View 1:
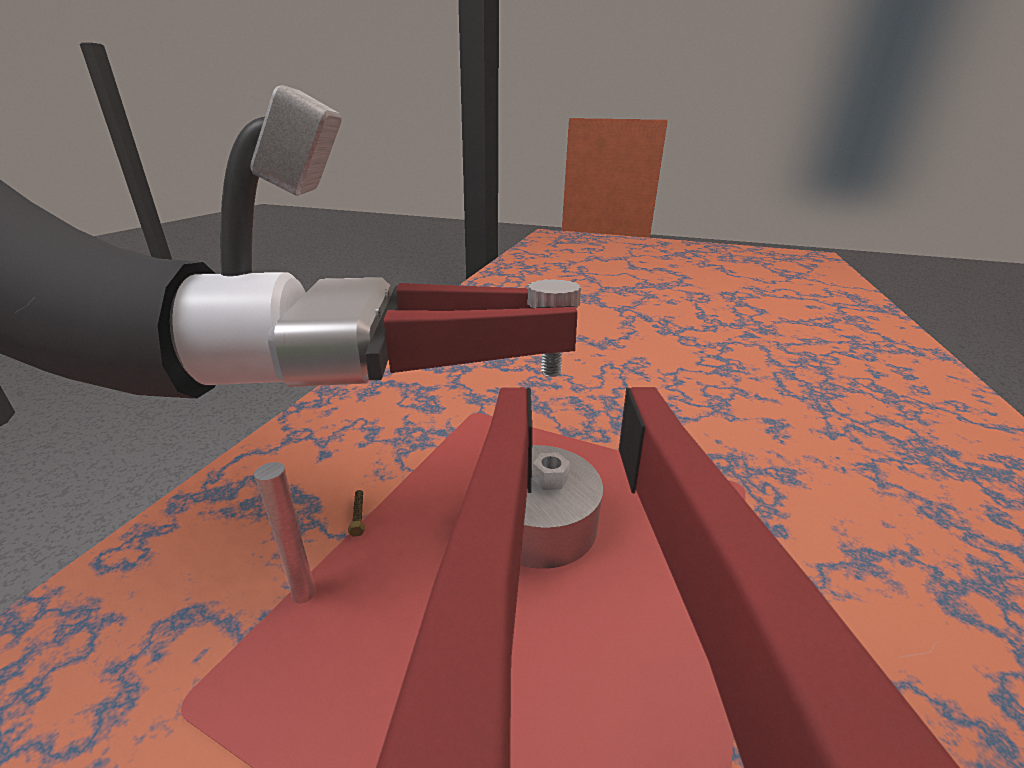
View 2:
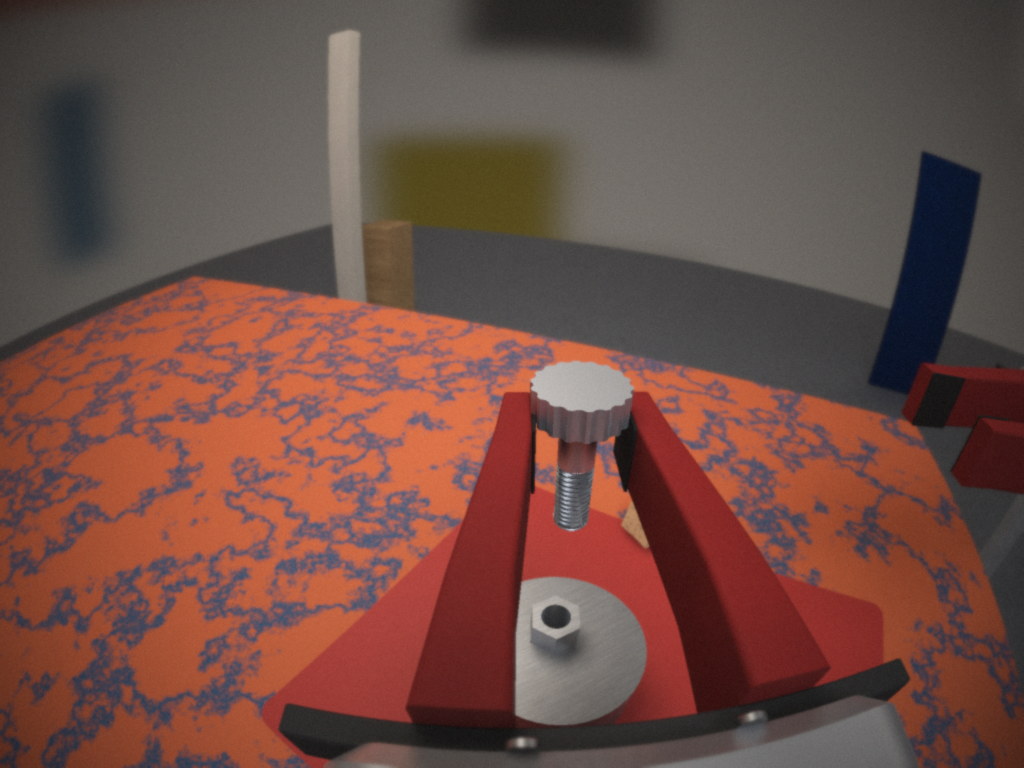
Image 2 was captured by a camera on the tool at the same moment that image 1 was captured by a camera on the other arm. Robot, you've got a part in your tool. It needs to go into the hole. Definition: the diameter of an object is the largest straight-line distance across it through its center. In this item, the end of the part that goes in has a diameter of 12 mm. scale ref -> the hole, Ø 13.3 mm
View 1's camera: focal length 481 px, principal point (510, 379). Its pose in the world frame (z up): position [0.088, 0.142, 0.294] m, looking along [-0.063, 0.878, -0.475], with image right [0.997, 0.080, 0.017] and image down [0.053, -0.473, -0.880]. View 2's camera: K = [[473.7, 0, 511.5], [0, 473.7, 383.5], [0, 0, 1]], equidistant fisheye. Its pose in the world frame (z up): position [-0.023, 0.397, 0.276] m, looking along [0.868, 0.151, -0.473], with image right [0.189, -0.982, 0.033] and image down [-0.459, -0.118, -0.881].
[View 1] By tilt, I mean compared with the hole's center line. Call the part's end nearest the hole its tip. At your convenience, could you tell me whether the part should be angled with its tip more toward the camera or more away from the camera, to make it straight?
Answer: Away

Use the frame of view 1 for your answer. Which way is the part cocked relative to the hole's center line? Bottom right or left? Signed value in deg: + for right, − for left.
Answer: 1

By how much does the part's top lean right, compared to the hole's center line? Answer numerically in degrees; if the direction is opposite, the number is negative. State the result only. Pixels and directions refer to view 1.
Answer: -1
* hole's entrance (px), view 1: (551, 462)
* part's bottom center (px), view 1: (550, 373)
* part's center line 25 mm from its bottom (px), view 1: (552, 333)
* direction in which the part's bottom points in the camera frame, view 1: [0.00, 0.90, 0.44]
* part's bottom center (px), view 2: (570, 519)
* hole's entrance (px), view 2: (556, 616)
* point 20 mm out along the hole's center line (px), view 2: (560, 590)
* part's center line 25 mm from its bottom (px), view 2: (575, 462)
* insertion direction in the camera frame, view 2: [-0.03, 0.88, 0.47]
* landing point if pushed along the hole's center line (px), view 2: (552, 623)
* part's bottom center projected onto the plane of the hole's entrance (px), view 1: (545, 461)

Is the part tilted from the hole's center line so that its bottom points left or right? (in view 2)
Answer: right
